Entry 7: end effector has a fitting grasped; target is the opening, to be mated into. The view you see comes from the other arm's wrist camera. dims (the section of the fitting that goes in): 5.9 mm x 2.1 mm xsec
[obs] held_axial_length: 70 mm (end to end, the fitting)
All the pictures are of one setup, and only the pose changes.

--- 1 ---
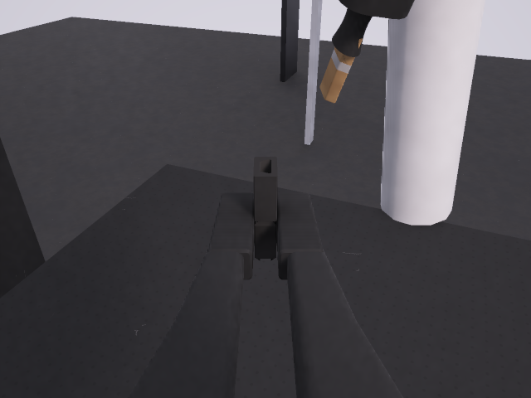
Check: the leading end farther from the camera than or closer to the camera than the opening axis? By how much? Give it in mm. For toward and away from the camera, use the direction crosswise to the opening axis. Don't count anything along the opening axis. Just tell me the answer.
closer, 0.5 mm
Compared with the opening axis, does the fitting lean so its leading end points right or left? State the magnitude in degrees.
left, 14°
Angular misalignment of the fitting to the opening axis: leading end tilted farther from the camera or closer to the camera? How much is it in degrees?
farther, 16°
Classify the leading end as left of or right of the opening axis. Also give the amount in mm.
right, 12.1 mm

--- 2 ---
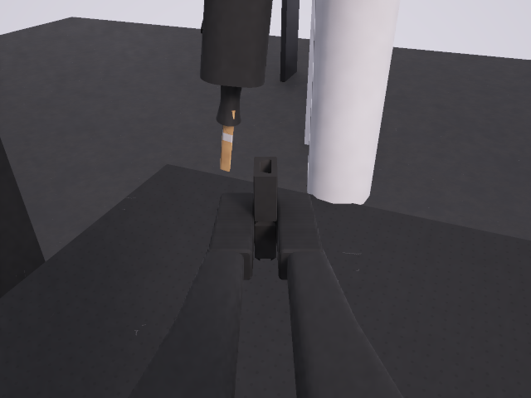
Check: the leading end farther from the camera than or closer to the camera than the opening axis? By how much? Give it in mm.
closer, 0.4 mm
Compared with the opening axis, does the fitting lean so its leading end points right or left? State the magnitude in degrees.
left, 7°
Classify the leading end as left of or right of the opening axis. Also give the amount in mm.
left, 8.9 mm

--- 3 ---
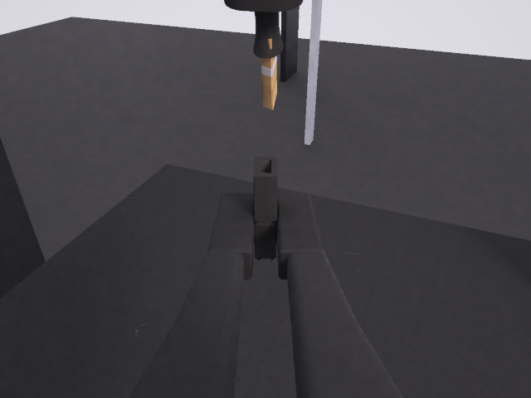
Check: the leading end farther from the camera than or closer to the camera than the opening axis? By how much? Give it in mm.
closer, 4.6 mm
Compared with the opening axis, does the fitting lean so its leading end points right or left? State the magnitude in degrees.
right, 2°
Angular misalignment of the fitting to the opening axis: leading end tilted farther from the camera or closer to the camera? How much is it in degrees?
farther, 13°
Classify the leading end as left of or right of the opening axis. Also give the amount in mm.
right, 0.9 mm

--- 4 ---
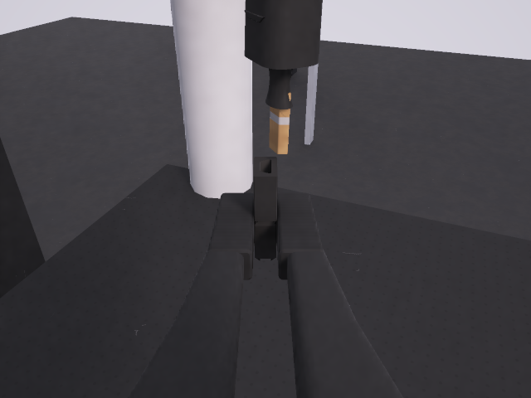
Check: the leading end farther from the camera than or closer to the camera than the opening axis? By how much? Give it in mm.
farther, 2.6 mm
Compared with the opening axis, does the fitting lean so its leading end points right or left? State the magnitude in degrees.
left, 1°
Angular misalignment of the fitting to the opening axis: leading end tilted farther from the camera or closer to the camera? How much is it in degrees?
0°
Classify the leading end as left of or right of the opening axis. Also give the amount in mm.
right, 2.5 mm

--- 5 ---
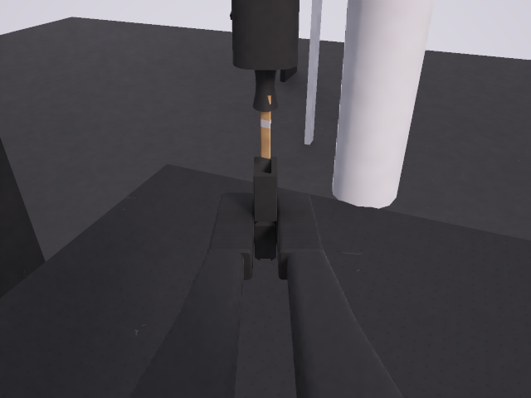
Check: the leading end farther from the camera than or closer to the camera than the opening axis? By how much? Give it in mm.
0.0 mm
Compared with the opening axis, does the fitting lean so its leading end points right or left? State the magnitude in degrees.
0°
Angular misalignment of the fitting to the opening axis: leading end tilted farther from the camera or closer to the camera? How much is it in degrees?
0°
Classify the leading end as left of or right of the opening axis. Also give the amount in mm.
0.0 mm

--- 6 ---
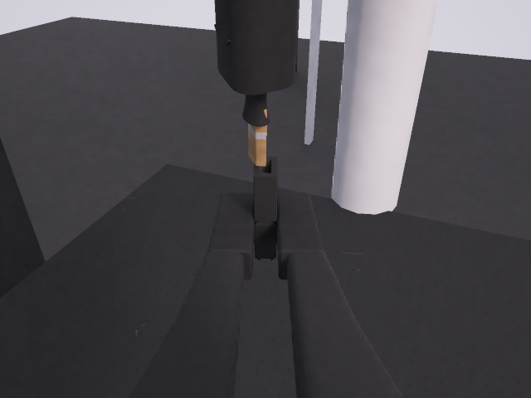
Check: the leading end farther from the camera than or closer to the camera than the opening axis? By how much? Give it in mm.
closer, 1.0 mm
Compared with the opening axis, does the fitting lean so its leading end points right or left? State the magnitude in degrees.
0°
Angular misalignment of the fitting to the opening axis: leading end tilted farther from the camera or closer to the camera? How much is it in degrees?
farther, 10°
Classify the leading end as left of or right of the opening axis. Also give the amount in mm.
left, 2.0 mm

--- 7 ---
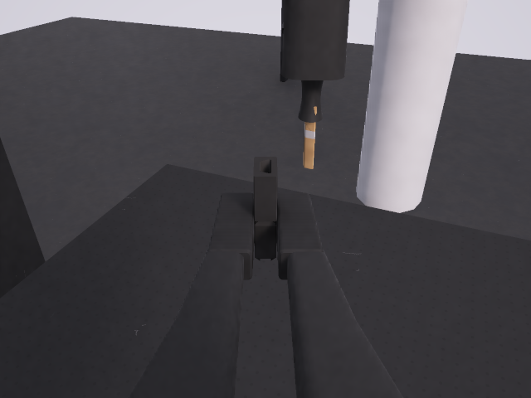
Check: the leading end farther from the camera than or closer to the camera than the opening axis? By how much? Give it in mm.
farther, 1.0 mm
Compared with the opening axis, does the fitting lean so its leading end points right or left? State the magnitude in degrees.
0°
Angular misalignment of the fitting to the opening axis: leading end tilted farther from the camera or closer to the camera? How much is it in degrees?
closer, 4°
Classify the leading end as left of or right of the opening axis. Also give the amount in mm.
right, 9.3 mm

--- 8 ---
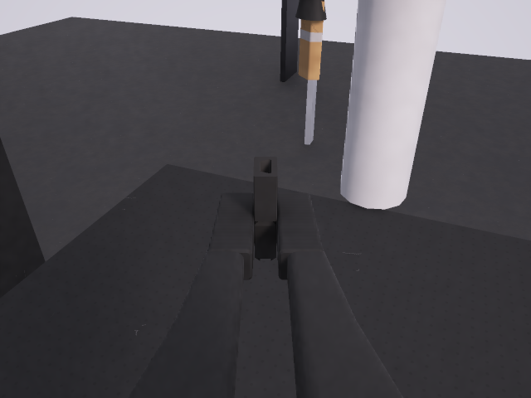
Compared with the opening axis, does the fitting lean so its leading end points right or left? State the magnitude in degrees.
0°
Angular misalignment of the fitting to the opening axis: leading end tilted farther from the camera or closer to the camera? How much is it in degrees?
closer, 2°
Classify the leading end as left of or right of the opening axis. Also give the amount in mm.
right, 8.2 mm
